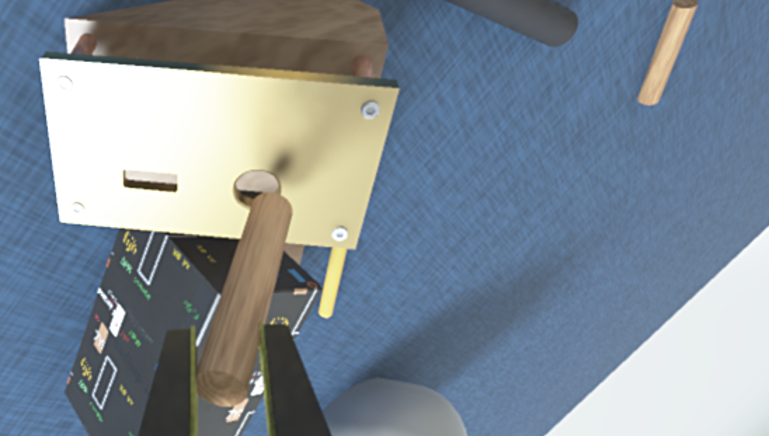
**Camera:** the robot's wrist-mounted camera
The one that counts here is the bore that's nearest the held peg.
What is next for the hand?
Swing the held peg's tail end 9° right, pivoting on its tip. Shift the held peg 0.0041 m left and 0.0019 m to the far side. Then push it straight in.
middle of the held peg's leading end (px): (271, 210)
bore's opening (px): (256, 190)
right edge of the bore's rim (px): (279, 191)
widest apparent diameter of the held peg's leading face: 42 px
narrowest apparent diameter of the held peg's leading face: 34 px
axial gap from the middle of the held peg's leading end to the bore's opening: 0.0114 m
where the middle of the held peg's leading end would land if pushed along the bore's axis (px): (272, 185)
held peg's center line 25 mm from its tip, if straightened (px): (270, 274)
